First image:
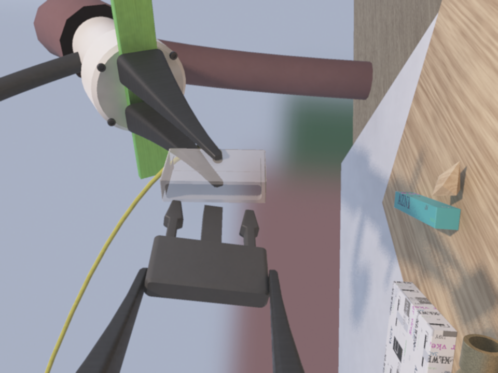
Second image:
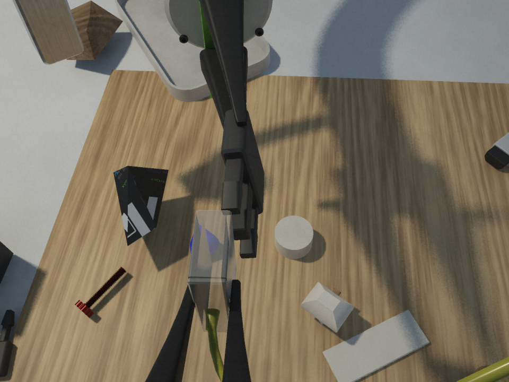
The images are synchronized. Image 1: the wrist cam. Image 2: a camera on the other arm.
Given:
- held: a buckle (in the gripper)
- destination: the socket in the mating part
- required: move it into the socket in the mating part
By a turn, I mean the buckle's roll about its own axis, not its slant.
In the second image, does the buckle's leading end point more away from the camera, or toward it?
Toward
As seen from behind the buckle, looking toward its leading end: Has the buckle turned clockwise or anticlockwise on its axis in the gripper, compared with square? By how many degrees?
10 degrees clockwise
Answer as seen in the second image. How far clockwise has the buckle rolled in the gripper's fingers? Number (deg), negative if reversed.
-10
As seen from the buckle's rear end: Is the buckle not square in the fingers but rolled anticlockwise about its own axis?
No
